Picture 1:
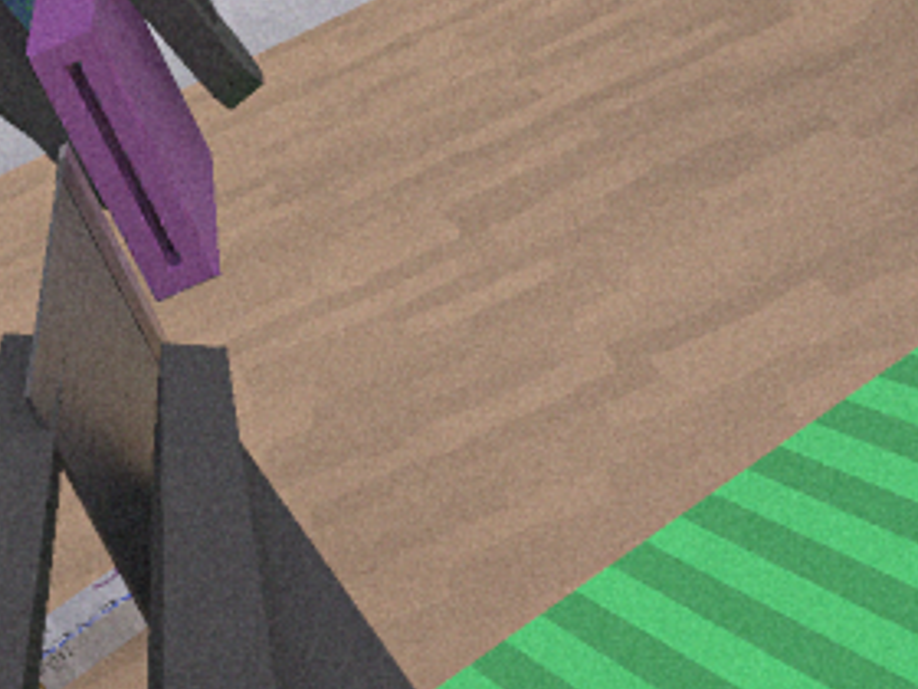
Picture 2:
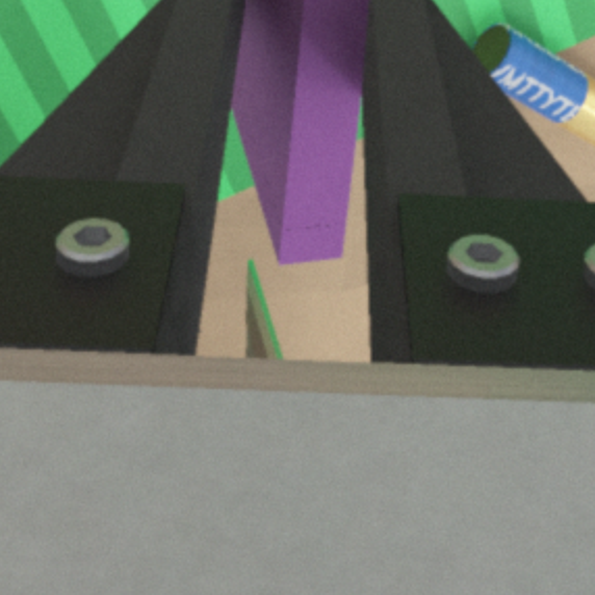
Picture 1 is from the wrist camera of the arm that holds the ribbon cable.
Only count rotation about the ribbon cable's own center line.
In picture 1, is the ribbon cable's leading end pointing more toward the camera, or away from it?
away

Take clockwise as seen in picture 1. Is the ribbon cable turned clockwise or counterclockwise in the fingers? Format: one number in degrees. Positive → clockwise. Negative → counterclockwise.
-29

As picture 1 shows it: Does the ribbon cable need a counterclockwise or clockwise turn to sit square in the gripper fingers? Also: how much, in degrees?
clockwise, 29 deg

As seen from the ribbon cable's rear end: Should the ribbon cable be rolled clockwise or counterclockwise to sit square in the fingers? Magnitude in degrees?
clockwise, 29 deg
